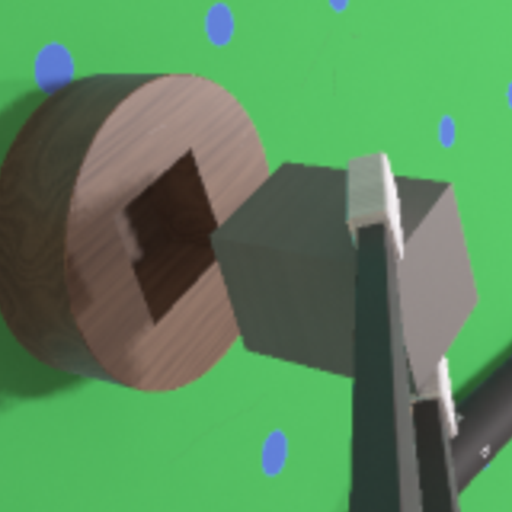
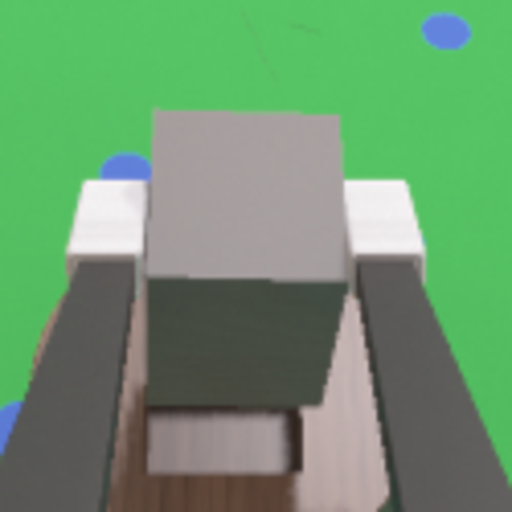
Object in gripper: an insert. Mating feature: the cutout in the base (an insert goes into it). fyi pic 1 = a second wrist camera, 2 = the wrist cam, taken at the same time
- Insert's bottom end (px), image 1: (265, 253)
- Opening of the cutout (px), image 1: (173, 234)
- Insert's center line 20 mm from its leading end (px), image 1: (351, 269)
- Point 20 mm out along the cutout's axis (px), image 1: (248, 243)
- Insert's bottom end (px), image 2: (233, 325)
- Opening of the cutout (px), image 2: (222, 395)
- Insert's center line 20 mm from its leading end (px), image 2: (240, 258)
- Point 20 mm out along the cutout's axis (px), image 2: (221, 336)
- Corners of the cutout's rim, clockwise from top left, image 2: (147, 323), (298, 323), (304, 473), (140, 473)
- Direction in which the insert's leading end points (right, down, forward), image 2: [-0.05, 0.68, 0.73]
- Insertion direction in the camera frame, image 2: [0.00, 0.69, 0.73]
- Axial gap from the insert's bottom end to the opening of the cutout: 23.5 mm
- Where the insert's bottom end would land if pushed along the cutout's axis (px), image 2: (233, 394)
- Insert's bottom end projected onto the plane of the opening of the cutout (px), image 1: (176, 241)

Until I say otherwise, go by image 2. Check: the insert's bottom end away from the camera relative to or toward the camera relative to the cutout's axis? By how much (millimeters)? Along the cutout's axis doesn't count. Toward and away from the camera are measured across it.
0.1 mm away

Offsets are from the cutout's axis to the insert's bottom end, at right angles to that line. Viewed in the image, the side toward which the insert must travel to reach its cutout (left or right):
Left

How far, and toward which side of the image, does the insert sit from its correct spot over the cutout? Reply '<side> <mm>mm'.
right 1.9mm
